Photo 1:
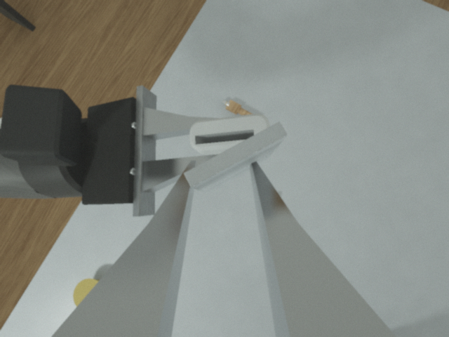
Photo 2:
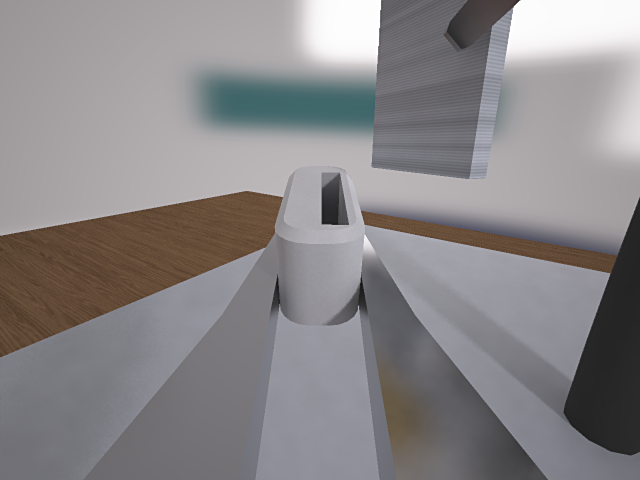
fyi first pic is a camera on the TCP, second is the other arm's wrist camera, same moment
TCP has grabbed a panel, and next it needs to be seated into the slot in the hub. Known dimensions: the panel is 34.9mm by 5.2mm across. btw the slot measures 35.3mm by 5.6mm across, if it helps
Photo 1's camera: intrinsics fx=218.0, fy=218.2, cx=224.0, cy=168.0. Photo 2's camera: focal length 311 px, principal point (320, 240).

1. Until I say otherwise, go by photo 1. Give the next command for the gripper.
Swing the panel's back end 12 deg to the left, pivoting on its leading end. Turn it 27 deg clockwise, as seen from its back end. Shift the panel 7 mm to the left and 22 mm toward the top of the picture. Then guide it straight in.
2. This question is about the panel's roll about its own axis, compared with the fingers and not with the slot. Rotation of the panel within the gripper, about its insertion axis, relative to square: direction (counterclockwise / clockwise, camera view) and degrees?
counterclockwise, 28°
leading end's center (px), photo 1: (233, 174)
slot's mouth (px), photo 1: (223, 137)
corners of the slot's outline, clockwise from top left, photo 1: (195, 135), (253, 129), (254, 138), (195, 144)
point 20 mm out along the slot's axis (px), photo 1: (214, 125)
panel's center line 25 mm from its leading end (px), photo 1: (234, 166)
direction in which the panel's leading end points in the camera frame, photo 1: [0.03, 0.15, 0.99]
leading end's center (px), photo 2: (418, 172)
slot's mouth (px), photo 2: (332, 193)
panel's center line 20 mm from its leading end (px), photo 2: (427, 87)
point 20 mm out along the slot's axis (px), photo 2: (335, 107)
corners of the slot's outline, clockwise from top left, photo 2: (321, 172), (340, 172), (349, 224), (321, 224)
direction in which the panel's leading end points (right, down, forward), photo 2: [-0.01, 0.95, 0.30]
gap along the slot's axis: 4 mm
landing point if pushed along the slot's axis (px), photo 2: (416, 186)
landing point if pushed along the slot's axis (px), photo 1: (235, 175)
